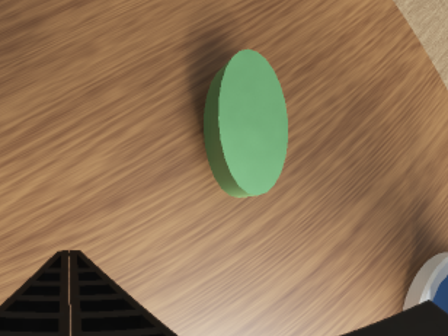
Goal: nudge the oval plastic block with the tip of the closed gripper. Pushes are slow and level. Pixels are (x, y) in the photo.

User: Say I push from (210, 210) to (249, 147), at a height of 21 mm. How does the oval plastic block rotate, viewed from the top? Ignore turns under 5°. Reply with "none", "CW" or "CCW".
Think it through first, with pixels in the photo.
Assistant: In the photo, it goes mostly up.
The center of mass is at (245, 124). Projected to the push's height, it's at (249, 122).
The push's line passes right of the center of mass.
Pushing up, right of the center of mass, turns it counterclockwise.
Answer: CCW
